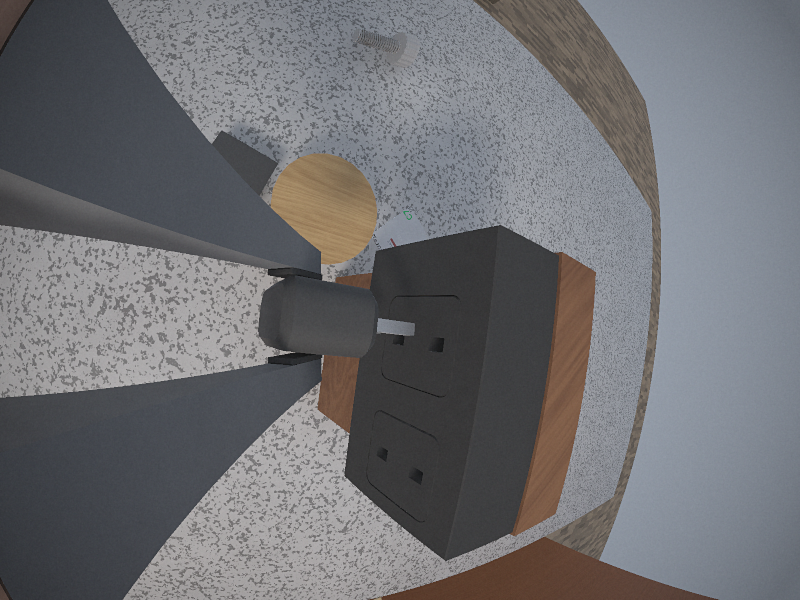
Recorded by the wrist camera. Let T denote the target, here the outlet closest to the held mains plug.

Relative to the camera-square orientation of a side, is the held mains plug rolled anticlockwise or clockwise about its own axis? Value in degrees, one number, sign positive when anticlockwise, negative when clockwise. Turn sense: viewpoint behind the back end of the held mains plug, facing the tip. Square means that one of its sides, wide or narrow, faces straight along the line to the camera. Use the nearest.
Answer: +3
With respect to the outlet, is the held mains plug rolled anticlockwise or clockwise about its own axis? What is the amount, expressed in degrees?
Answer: 4 deg anticlockwise
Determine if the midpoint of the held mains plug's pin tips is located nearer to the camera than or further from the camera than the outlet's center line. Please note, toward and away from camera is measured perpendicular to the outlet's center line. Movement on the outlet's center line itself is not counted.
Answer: further
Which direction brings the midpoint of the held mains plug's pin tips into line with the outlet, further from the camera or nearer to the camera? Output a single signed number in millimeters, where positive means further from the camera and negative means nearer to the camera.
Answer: -6
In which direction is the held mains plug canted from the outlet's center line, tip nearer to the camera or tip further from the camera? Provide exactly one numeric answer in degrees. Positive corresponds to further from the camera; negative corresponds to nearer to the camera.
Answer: -2
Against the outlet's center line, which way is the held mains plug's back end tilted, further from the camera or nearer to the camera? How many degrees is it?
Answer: 2 deg further
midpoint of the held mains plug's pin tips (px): [392, 329]
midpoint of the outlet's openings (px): [416, 341]
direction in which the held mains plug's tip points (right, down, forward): [0.84, 0.15, 0.53]
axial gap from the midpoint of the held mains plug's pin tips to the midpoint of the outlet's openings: 7 mm
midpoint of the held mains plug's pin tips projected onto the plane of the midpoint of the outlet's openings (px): [407, 331]
